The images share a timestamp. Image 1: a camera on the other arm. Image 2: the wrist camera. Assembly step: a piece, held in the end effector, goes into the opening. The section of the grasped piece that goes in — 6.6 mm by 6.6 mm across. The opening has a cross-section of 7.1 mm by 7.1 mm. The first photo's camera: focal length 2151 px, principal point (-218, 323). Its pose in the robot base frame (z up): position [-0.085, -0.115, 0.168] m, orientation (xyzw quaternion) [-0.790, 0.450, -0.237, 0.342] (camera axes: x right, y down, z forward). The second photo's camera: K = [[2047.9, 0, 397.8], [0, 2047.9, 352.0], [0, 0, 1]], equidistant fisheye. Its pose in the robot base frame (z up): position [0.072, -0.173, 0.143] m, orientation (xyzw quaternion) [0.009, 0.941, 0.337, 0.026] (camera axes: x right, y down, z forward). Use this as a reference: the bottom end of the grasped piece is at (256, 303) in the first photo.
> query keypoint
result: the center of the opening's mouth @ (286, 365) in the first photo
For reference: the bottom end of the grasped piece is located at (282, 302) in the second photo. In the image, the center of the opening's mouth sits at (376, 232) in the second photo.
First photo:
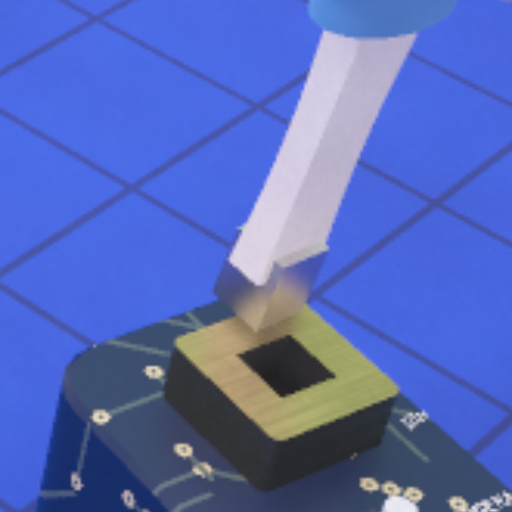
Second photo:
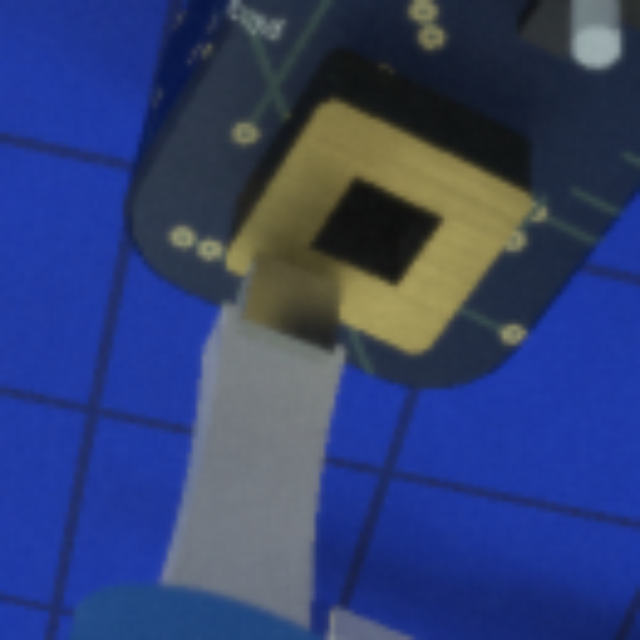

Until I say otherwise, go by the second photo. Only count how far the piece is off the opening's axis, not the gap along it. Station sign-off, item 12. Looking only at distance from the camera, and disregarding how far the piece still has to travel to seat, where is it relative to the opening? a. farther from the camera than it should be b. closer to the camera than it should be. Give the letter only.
a
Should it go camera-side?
Yes.
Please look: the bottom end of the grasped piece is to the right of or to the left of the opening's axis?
Left
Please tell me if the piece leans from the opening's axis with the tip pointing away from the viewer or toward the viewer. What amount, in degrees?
Away, 6°
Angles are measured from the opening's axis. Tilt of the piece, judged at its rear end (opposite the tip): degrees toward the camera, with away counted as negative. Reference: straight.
6°
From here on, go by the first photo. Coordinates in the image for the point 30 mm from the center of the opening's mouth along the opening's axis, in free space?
(359, 117)
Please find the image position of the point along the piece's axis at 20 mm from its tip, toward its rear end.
(320, 152)
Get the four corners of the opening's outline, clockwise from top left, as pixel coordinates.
(235, 354), (290, 334), (337, 376), (282, 398)
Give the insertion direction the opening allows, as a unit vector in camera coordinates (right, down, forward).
[-0.07, 0.75, 0.65]
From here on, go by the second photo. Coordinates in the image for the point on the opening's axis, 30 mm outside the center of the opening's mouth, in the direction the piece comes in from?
(349, 538)
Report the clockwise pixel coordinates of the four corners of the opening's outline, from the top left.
(355, 174), (445, 217), (396, 287), (307, 247)
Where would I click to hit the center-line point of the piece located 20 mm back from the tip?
(254, 472)
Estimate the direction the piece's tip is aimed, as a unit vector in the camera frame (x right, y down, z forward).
[0.04, -0.55, 0.83]
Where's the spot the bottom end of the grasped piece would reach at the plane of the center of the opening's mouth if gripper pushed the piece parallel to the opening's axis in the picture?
(283, 297)
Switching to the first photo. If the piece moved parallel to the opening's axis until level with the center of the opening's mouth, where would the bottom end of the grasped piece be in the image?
(254, 307)
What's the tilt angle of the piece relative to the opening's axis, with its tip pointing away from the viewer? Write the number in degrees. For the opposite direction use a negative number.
1
